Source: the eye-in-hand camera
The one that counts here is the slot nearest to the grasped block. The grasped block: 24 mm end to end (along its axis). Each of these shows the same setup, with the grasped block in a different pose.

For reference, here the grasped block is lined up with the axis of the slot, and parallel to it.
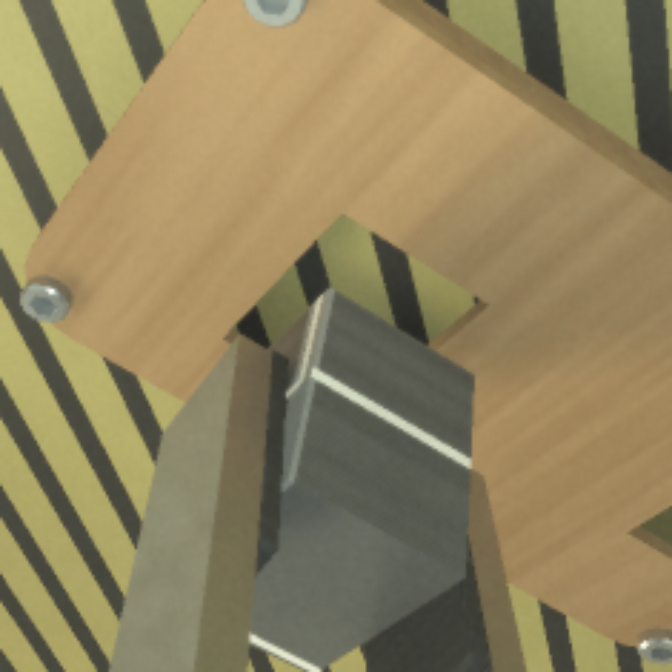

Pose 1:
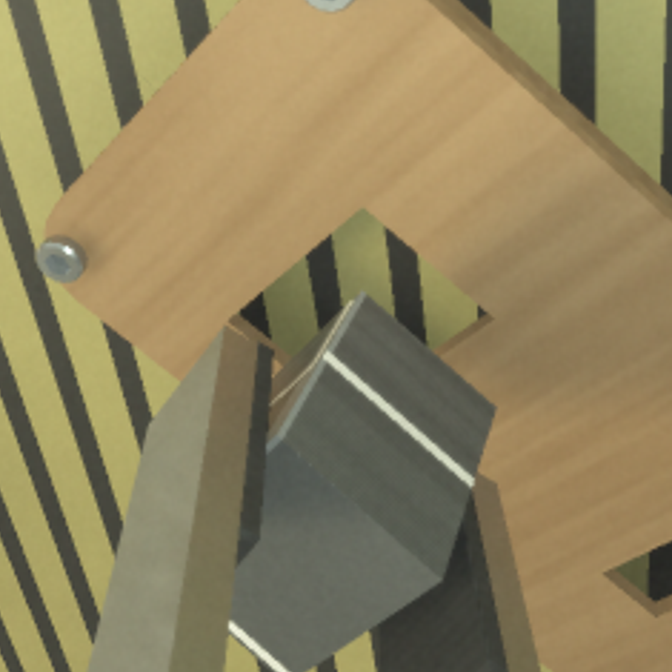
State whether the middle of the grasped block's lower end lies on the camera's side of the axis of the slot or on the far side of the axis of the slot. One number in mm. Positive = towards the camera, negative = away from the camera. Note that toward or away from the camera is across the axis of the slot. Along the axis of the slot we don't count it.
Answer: -1.4

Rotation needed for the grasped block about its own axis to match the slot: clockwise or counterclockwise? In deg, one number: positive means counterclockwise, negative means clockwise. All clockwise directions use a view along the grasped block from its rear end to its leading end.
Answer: -5

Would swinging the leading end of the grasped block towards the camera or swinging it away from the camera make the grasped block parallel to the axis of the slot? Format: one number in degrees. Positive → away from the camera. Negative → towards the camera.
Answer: -4

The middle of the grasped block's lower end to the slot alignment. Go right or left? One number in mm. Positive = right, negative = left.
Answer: -3.8

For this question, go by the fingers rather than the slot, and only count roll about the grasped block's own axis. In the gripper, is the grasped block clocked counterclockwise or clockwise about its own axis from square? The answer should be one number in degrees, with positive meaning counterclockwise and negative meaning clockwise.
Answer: 0

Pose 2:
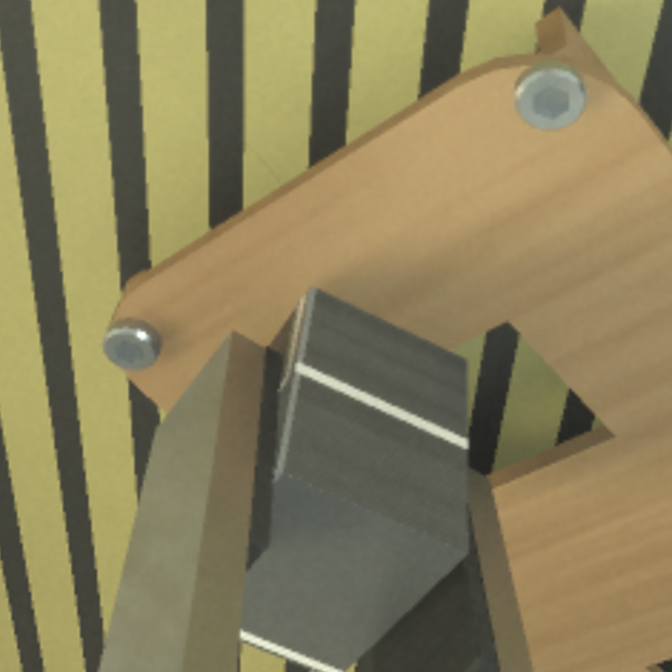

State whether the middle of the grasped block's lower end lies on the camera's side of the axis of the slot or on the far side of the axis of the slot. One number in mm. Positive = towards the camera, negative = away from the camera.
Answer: 4.2

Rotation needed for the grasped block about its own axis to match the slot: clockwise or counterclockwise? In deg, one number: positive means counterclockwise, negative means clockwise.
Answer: -23

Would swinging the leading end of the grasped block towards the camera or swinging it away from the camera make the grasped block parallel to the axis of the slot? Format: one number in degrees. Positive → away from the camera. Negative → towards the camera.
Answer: 0

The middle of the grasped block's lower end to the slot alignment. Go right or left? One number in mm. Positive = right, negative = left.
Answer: 15.2

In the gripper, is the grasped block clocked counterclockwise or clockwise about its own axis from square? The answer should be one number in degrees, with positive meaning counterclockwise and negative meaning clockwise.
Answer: 7
